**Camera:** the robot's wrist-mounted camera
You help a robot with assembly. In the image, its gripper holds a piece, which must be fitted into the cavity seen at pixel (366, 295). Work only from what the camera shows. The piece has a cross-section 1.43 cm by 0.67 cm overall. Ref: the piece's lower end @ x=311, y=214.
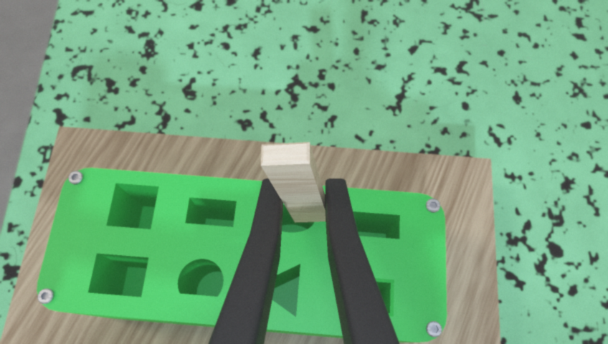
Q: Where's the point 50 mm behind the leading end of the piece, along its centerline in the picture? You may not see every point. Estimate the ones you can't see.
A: x=295, y=176

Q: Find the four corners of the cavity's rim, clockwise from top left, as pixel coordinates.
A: x=343, y=278, x=391, y=282, x=390, y=313, x=341, y=308

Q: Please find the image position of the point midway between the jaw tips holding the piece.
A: x=304, y=193

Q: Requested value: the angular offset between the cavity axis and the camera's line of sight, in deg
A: 9 degrees

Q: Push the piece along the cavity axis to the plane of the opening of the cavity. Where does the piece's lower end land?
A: x=311, y=216

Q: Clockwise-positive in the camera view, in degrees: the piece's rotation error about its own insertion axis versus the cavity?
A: -5°

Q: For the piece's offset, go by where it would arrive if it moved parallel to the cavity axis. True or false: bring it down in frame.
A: True

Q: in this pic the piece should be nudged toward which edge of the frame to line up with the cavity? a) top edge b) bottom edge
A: b

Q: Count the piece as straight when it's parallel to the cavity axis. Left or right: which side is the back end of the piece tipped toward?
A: Left

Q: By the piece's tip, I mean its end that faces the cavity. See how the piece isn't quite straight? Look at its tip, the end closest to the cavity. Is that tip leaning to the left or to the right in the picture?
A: Right
